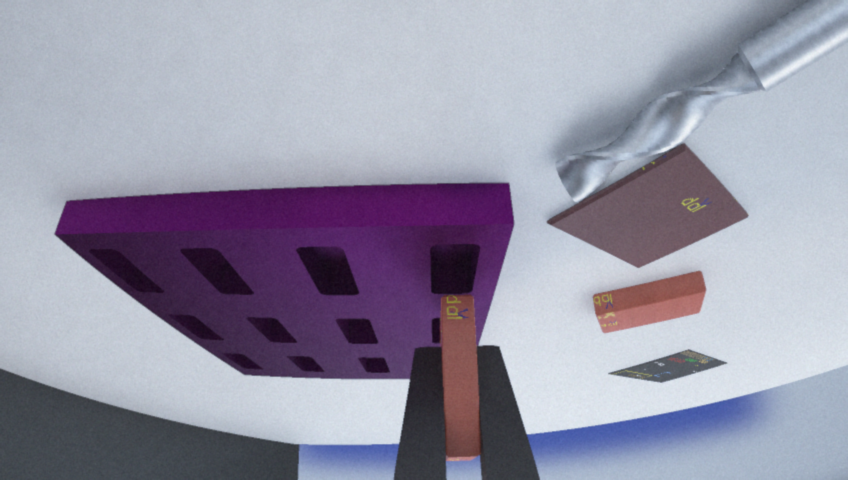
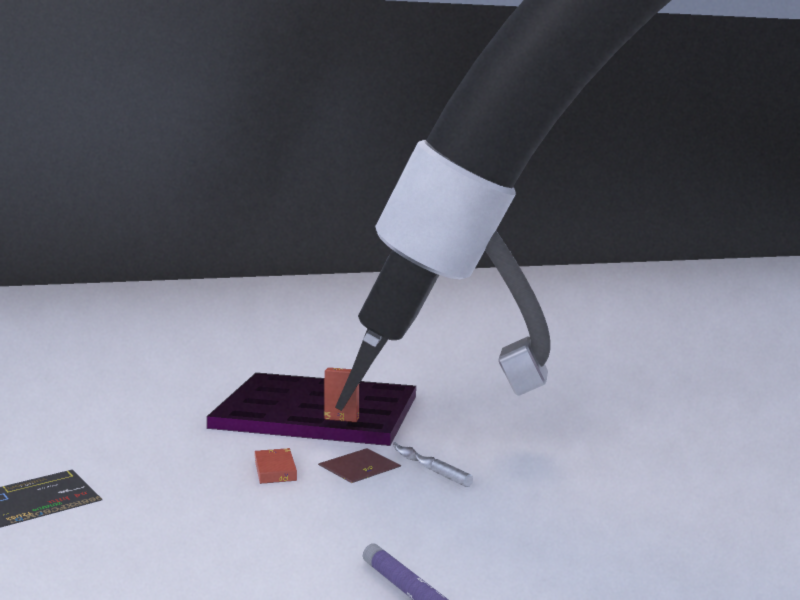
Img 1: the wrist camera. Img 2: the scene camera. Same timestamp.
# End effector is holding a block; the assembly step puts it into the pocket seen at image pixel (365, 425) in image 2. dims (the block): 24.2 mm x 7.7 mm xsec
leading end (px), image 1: [455, 311]
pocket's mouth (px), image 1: [453, 271]
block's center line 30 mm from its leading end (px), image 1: [459, 426]
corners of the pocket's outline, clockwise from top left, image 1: [430, 244], [481, 243], [472, 293], [430, 294]
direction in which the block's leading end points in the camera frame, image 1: [-0.01, -0.87, 0.49]
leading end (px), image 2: [341, 419]
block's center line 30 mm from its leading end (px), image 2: [341, 380]
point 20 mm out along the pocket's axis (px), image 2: [365, 399]
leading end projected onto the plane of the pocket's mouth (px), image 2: [341, 423]
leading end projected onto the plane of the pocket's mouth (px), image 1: [454, 299]

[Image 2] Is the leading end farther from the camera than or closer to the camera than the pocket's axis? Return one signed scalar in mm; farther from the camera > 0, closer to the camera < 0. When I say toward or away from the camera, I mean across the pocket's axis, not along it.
+3.1

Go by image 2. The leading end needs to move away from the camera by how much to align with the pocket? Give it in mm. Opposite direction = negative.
-3.1

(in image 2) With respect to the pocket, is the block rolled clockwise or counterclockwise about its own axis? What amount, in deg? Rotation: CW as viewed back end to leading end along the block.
0 deg

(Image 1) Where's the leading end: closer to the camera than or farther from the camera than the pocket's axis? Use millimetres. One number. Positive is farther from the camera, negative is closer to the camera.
+17.4

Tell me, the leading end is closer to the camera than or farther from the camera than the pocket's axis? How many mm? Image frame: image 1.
farther, 17.4 mm
